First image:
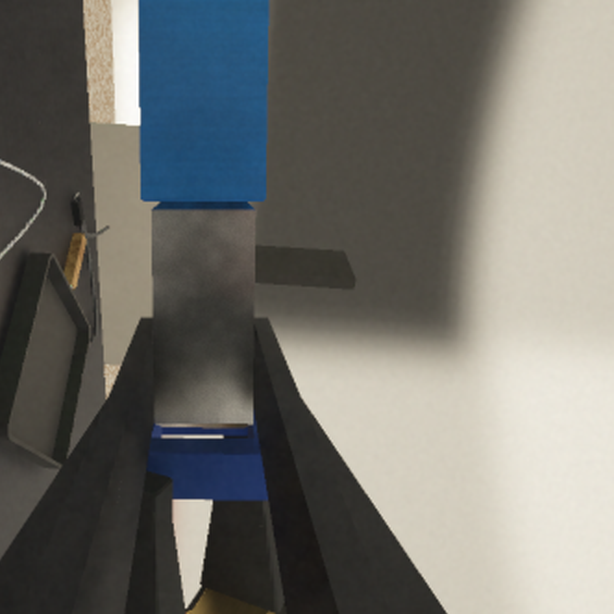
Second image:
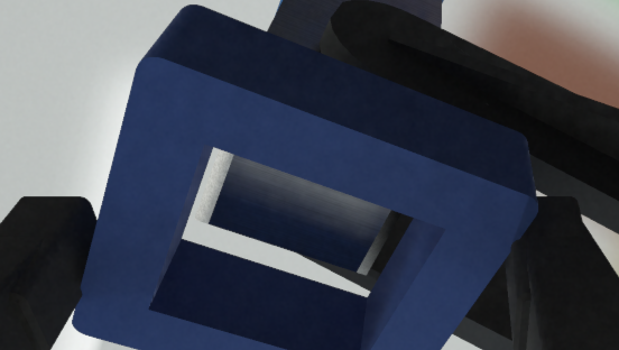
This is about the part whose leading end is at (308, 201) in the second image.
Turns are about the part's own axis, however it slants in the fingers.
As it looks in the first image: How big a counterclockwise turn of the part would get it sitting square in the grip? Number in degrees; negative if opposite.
-25

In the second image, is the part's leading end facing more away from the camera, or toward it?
away

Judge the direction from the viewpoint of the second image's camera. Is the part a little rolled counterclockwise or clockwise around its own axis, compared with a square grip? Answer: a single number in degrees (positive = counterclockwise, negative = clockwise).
-25

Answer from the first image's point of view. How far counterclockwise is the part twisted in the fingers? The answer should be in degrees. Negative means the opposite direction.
+25

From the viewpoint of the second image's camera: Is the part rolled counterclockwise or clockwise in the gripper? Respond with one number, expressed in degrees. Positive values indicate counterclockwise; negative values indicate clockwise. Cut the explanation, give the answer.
-25
